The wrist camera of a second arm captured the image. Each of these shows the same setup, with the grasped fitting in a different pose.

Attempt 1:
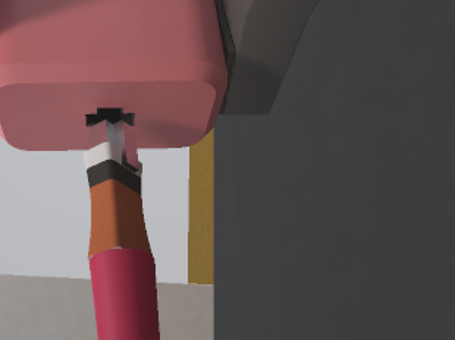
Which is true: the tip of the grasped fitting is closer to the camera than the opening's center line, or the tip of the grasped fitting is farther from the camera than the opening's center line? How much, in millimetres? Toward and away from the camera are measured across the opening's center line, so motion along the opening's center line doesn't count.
0.0 mm
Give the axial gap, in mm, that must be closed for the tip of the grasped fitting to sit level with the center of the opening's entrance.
2.6 mm

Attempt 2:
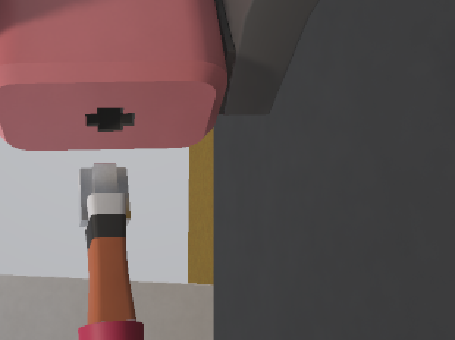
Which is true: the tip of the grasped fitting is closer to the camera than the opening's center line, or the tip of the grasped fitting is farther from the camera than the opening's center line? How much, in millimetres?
2.0 mm closer
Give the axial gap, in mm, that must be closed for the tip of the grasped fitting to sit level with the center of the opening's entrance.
11.1 mm
